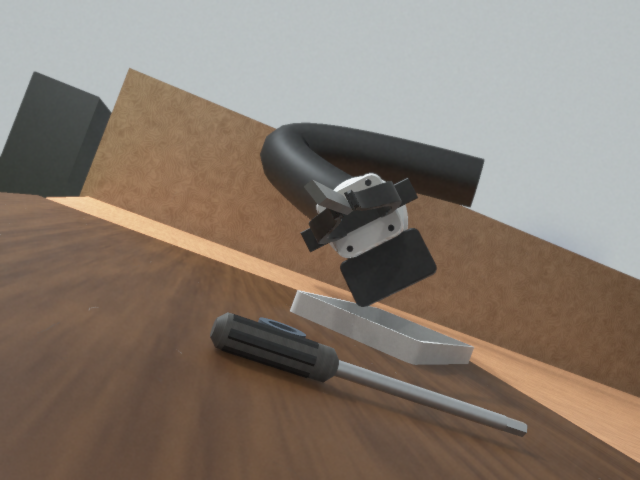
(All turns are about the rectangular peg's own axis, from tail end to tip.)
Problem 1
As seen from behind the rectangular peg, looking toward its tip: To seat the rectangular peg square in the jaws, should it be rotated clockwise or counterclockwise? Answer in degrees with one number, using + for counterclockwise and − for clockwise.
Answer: 12
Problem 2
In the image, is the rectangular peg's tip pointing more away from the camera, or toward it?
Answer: Toward
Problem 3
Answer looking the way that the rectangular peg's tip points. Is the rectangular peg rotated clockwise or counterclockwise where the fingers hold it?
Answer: Clockwise
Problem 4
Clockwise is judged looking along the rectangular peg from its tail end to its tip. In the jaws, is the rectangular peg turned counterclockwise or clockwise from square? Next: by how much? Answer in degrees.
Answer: Clockwise, 12°
